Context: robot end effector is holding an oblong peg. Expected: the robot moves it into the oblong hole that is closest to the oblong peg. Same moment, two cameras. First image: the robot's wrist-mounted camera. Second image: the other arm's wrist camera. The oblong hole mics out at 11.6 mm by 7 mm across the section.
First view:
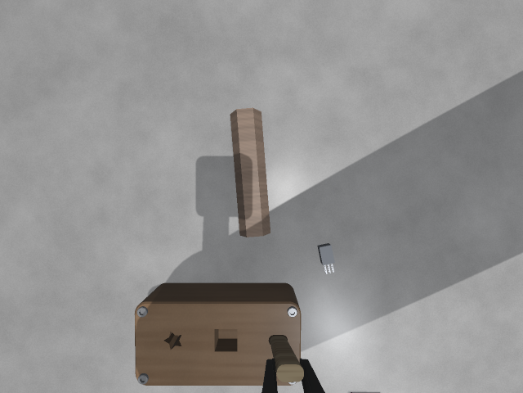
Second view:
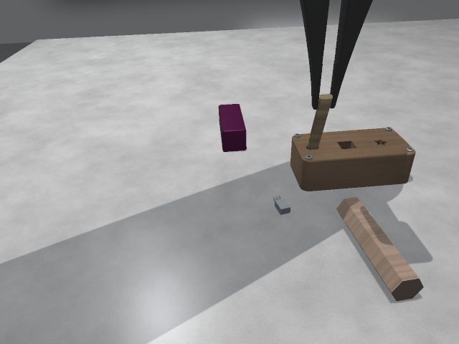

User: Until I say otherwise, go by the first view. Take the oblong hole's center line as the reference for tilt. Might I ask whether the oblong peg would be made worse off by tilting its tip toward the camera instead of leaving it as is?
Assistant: No

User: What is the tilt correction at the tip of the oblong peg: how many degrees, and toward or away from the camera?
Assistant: 21° toward the camera

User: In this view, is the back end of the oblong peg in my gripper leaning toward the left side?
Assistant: No
